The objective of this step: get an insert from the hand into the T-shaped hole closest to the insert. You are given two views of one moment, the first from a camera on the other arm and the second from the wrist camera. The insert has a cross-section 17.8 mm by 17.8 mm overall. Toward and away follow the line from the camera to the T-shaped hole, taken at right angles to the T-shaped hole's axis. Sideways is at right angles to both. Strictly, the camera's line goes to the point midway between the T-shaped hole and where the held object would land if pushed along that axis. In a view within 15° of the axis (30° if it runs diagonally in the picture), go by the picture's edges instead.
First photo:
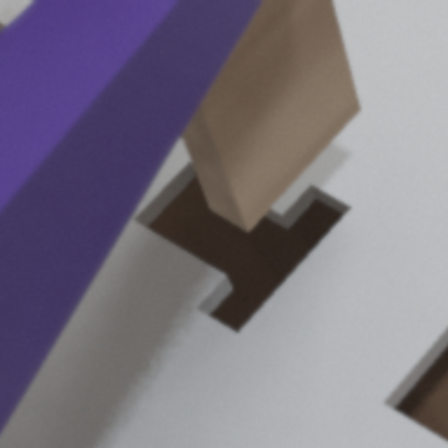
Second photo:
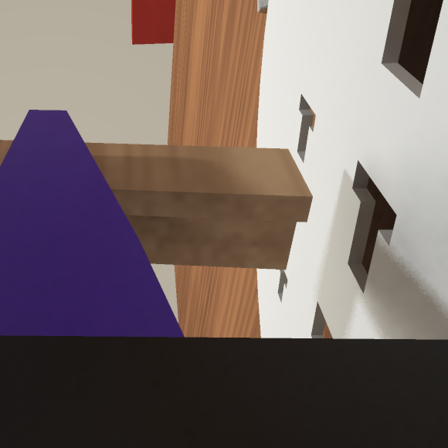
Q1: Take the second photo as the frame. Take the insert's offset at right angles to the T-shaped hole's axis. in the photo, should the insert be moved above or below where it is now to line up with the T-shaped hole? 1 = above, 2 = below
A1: 2
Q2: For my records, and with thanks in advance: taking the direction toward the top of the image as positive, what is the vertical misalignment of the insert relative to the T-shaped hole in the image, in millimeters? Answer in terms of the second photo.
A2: +3 mm
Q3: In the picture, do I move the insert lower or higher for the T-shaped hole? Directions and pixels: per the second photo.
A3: Move it lower in the picture.
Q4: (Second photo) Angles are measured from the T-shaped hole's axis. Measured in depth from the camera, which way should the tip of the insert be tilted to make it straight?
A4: Toward the camera
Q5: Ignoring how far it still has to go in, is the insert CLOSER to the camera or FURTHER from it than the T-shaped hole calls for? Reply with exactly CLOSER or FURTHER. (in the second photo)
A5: FURTHER
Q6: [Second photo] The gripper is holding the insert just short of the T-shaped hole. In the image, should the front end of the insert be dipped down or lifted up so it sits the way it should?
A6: up
